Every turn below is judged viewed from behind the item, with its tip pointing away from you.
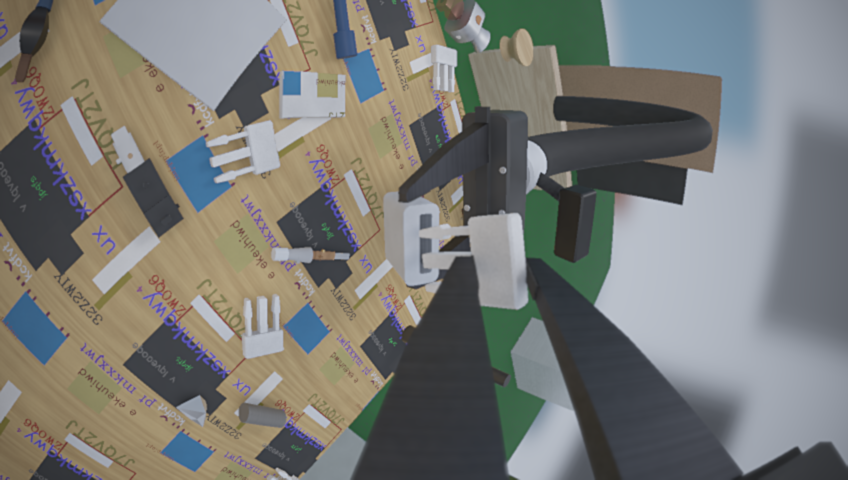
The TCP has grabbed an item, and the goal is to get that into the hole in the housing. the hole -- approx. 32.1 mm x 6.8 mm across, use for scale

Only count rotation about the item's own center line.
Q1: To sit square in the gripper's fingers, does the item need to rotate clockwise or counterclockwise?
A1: clockwise
